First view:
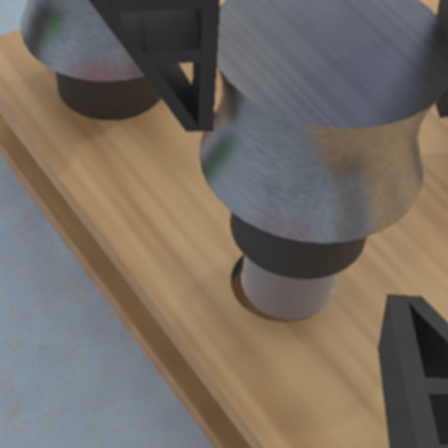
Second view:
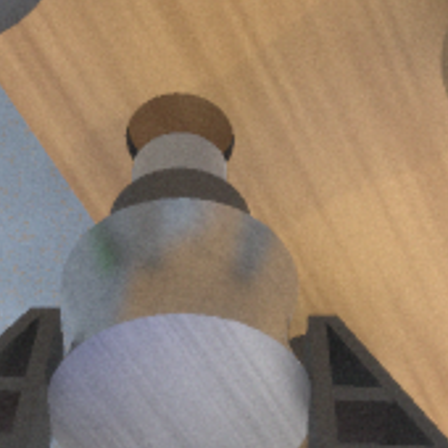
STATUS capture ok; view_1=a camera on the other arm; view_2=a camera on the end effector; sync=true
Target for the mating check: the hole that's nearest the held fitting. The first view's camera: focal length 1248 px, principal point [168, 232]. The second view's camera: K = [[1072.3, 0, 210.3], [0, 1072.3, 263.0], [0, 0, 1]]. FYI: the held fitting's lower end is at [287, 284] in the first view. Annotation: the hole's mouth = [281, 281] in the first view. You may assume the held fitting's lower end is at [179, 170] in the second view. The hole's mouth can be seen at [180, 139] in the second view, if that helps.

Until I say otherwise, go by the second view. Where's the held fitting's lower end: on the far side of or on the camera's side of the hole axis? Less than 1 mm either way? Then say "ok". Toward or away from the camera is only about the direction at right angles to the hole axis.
Far side
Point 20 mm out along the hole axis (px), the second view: [172, 226]
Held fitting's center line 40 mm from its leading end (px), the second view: [180, 373]
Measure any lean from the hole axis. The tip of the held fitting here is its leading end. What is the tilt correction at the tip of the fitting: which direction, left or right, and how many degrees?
Right, 3°
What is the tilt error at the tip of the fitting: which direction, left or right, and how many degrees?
Left, 3°
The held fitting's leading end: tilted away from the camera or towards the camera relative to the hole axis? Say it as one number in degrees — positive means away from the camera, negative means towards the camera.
0
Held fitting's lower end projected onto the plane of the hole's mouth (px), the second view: [180, 158]
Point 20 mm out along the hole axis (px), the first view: [291, 190]
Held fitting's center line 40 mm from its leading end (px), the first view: [326, 80]
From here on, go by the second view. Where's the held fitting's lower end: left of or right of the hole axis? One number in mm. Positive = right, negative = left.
0
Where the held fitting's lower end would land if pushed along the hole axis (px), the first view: [285, 297]
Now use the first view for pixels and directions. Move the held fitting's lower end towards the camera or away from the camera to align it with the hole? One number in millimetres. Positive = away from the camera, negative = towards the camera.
3
